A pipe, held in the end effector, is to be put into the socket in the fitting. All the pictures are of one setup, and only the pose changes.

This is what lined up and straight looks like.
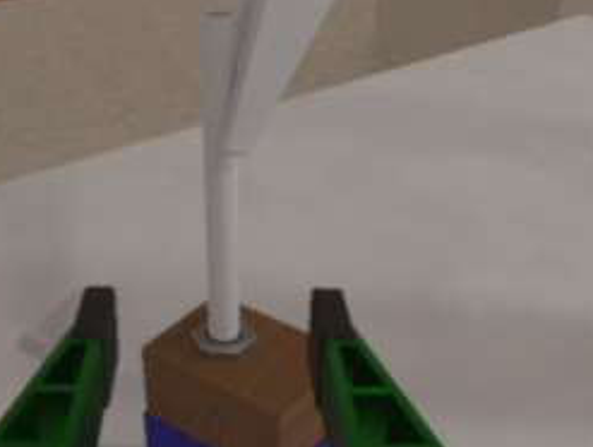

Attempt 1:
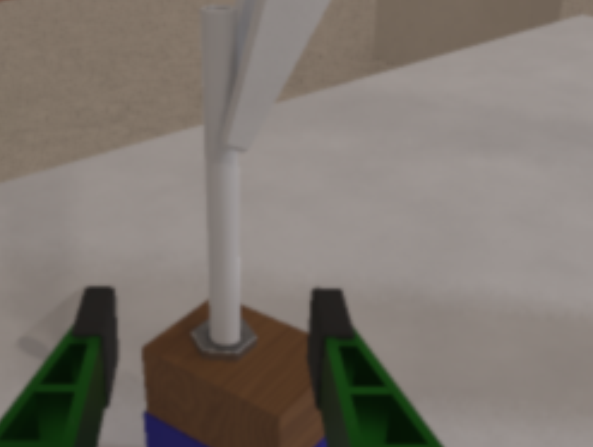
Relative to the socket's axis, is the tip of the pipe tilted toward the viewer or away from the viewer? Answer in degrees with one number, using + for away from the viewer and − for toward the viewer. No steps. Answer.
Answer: -5.3
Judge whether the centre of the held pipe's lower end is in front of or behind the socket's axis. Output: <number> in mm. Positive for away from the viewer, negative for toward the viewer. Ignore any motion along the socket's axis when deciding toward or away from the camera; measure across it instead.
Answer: -3.7
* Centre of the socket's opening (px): [223, 333]
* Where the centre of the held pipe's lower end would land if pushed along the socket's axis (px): [225, 339]
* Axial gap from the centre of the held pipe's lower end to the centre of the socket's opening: 1.3 mm

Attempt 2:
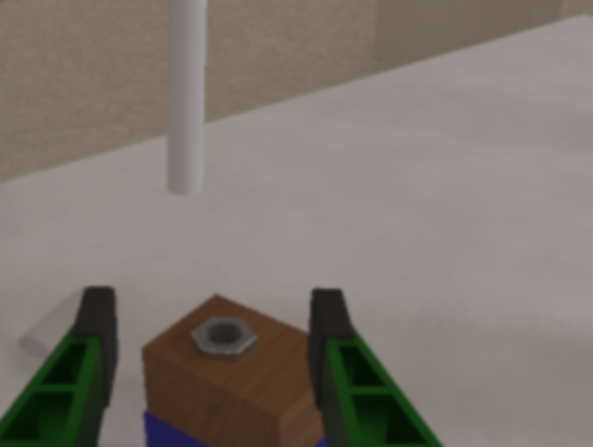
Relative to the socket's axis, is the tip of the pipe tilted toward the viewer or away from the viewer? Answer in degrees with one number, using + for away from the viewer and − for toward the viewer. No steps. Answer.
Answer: -2.3
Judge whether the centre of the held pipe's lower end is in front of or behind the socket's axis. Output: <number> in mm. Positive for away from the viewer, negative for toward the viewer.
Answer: -13.8
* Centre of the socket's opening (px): [223, 333]
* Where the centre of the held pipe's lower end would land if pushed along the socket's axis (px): [192, 358]
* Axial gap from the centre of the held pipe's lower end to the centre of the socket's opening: 65.3 mm

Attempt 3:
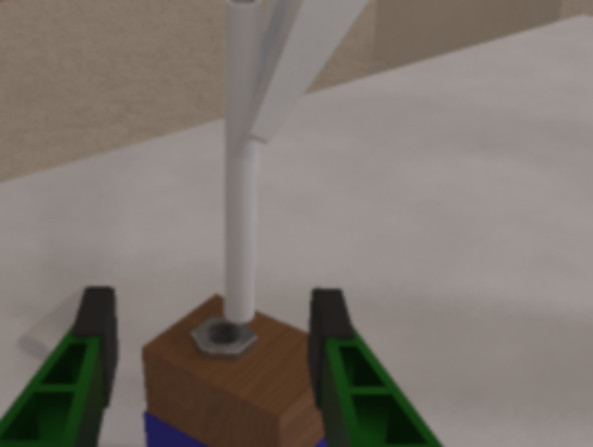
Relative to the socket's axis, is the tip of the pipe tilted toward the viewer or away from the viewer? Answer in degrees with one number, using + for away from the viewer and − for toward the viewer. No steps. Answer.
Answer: 3.0
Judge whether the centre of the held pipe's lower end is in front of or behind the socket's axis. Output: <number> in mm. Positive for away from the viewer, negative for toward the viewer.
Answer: 5.3
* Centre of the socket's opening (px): [223, 333]
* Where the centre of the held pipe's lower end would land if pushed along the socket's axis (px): [239, 324]
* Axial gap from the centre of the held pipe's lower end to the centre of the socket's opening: 4.8 mm

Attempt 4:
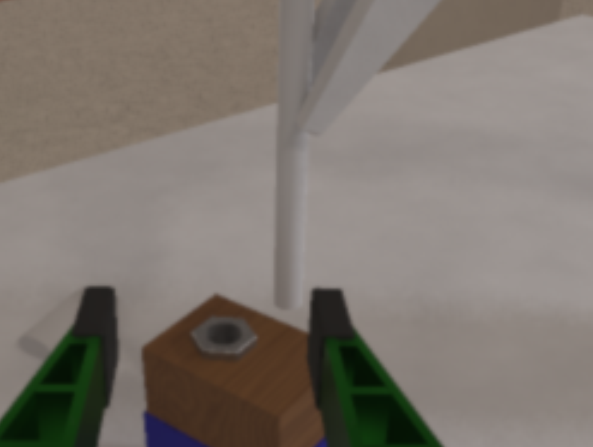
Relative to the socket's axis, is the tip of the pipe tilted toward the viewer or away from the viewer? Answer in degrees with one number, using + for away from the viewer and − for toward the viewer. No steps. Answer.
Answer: 0.0
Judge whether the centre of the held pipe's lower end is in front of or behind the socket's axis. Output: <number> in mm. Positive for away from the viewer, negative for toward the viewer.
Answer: 14.6
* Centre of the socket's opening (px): [223, 333]
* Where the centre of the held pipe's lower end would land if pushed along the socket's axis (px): [287, 310]
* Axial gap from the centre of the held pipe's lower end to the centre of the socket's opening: 3.8 mm

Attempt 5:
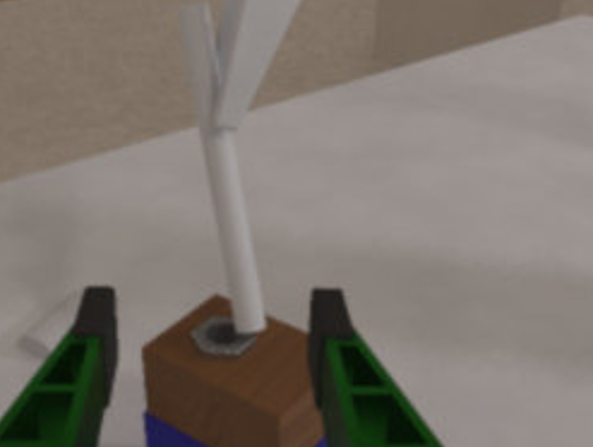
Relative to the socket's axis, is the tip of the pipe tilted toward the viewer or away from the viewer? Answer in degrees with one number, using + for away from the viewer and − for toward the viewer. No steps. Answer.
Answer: -23.9
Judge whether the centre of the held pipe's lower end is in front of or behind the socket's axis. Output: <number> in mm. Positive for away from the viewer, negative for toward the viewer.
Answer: -1.7
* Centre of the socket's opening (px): [223, 333]
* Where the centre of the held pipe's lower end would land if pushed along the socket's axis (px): [251, 336]
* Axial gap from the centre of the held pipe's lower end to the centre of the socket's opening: 3.2 mm

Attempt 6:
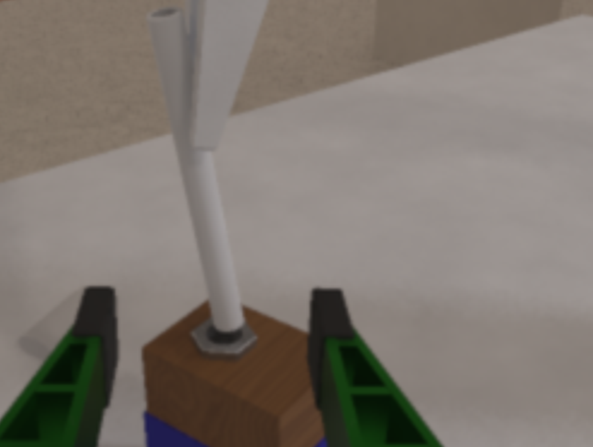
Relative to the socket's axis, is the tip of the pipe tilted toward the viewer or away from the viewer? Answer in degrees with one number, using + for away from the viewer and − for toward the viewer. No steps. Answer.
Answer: 2.3
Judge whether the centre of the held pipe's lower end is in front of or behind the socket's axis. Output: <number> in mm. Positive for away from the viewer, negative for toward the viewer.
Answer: 2.2
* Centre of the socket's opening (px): [223, 333]
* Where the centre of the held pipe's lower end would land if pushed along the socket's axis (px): [229, 329]
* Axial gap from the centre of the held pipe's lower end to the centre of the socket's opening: 3.5 mm

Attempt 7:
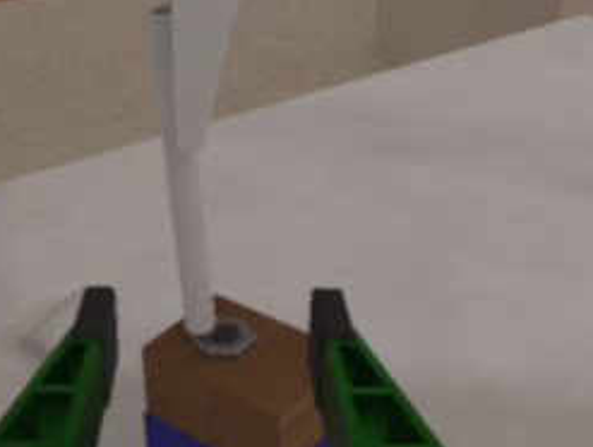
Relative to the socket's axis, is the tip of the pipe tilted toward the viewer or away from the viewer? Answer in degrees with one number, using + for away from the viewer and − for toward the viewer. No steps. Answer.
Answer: 2.5
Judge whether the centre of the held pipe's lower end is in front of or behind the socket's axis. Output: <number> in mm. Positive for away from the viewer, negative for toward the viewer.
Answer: 0.8
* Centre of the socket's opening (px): [223, 333]
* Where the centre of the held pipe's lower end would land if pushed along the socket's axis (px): [200, 332]
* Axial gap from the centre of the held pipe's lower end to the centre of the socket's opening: 3.6 mm
